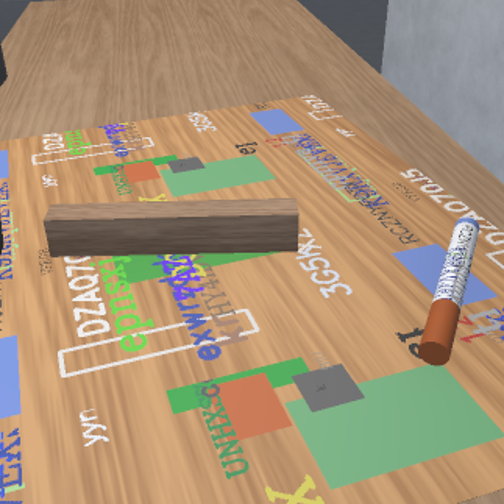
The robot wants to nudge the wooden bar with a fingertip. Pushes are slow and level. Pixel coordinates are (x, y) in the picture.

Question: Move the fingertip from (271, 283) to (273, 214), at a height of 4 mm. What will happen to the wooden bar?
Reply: It slides, and turns counterclockwise by about 30° (seen from above).
